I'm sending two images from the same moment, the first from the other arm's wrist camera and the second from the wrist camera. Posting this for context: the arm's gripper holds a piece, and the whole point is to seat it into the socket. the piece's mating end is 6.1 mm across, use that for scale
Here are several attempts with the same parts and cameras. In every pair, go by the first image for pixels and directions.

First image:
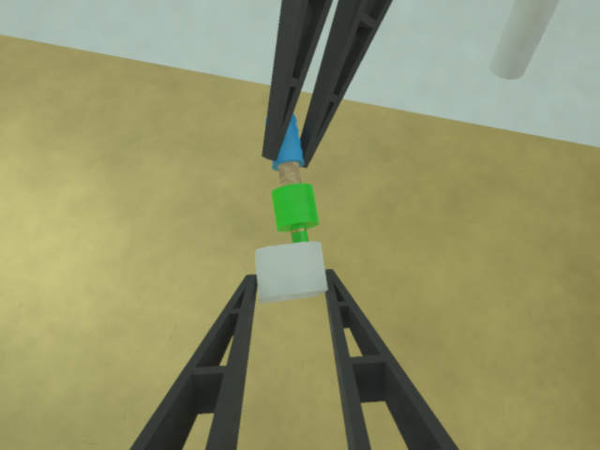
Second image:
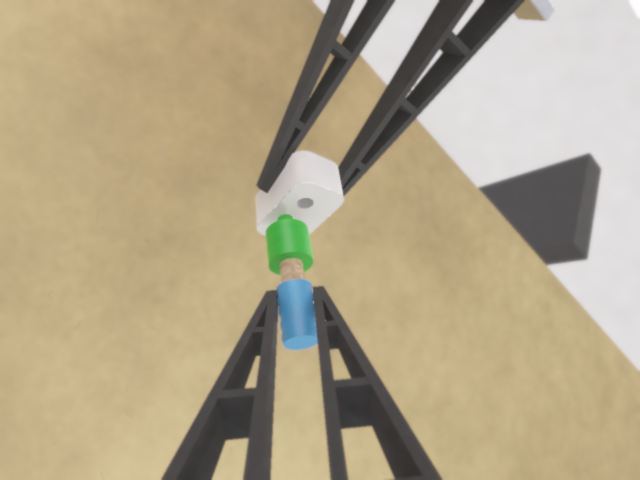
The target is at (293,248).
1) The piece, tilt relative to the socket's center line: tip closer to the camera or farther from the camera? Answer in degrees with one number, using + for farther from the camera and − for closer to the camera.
1.4
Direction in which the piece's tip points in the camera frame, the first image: [0.16, 0.97, -0.20]

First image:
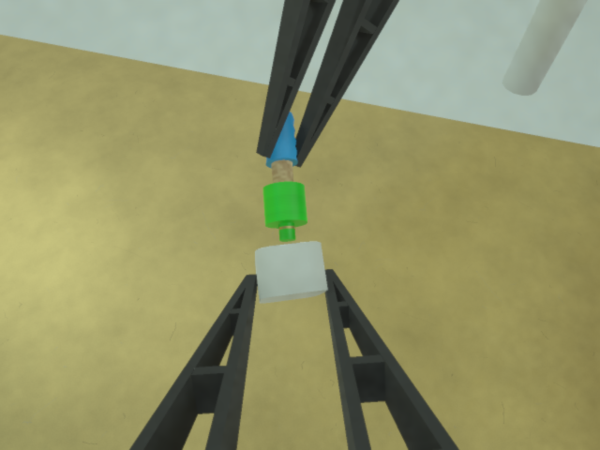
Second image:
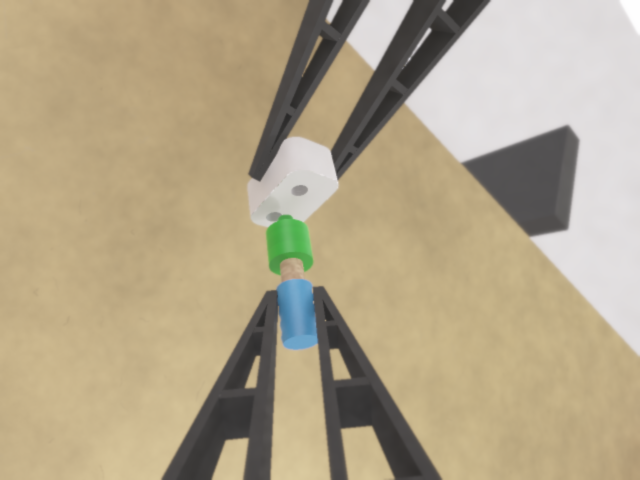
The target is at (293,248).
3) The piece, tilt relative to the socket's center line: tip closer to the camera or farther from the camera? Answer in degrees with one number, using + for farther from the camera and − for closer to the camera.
1.2
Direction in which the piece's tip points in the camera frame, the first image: [0.08, 0.98, -0.20]

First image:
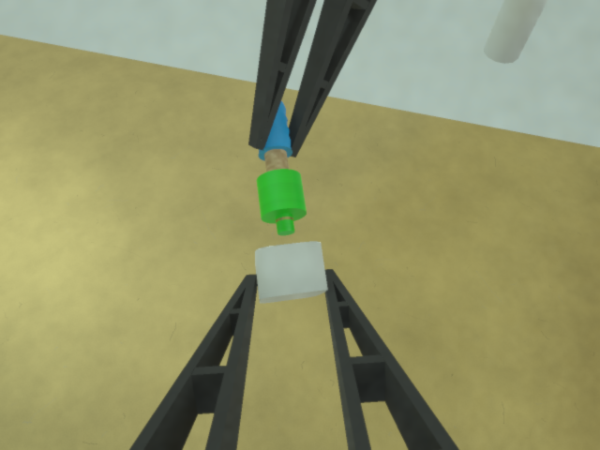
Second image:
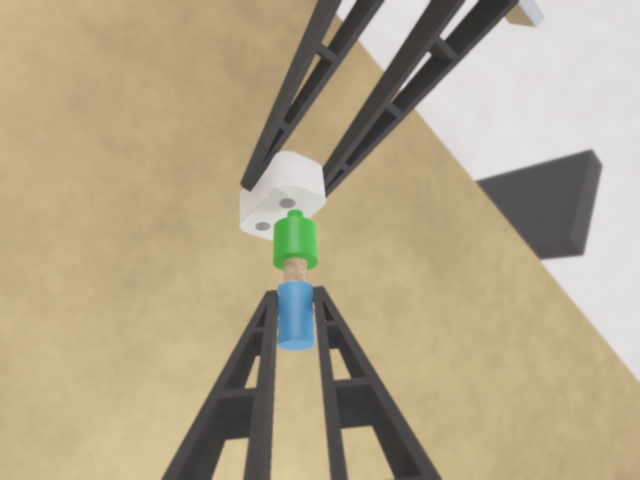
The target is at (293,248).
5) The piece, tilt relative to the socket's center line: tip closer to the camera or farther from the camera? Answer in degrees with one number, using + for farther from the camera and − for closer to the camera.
-4.8
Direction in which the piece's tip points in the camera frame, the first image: [0.14, 0.94, -0.30]

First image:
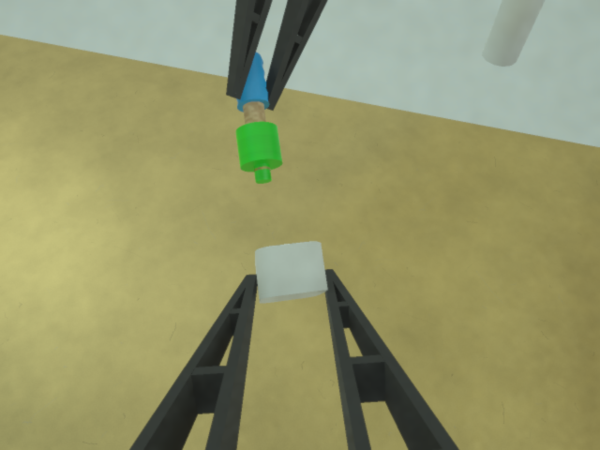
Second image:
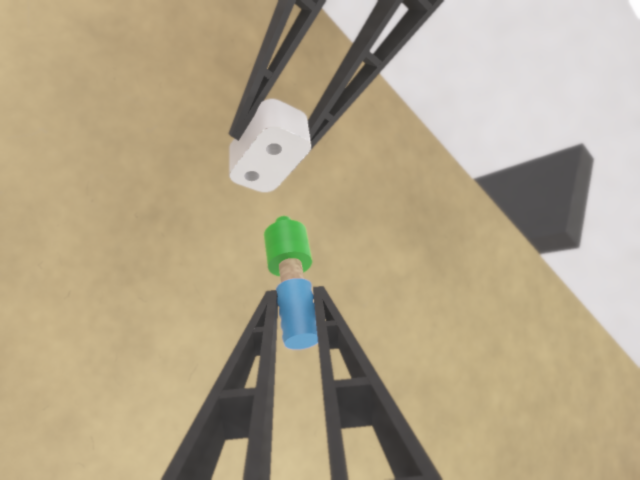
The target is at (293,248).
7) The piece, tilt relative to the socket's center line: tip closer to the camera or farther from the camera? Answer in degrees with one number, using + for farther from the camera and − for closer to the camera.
3.8
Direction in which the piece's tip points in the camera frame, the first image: [0.15, 0.98, -0.15]
